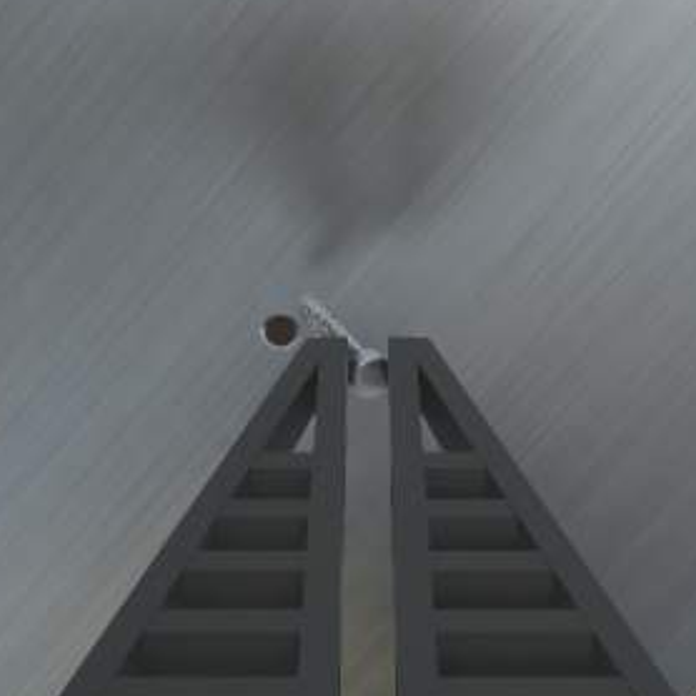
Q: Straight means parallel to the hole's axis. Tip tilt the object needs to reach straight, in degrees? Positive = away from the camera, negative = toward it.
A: -2°
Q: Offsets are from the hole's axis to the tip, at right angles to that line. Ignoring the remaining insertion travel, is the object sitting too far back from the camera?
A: No.
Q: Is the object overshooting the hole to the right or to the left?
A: right
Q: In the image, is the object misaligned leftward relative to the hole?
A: No
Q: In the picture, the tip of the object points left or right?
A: left
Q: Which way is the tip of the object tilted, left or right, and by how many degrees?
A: Left, 20 degrees
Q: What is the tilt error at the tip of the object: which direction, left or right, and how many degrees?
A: Left, 20°
